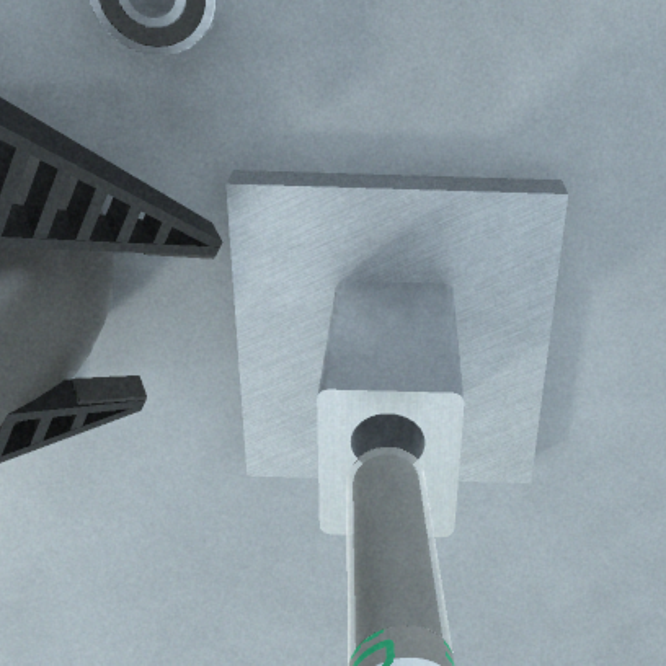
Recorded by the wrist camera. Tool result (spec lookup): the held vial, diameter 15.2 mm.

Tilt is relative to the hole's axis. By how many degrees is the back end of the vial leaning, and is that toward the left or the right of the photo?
5°, toward the right.
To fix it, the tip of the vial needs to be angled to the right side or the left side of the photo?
It needs to be angled to the right side.
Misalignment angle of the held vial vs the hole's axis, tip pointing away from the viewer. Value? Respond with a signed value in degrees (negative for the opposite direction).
9
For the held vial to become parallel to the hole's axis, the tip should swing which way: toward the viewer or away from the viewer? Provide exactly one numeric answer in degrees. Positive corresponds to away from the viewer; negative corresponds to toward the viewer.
-9
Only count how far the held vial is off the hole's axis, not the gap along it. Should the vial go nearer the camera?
No
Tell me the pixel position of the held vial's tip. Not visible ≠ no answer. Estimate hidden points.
[385, 477]
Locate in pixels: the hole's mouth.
[387, 442]
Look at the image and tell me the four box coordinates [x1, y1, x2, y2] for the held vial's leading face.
[351, 447, 420, 507]
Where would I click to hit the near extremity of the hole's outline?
[389, 413]
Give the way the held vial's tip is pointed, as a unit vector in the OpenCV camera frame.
[-0.09, -0.26, 0.96]
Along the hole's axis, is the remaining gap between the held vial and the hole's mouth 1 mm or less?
No
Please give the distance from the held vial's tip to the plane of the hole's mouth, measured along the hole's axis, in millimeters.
16.1 mm
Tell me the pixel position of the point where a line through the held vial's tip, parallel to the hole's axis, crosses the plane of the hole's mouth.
[387, 420]
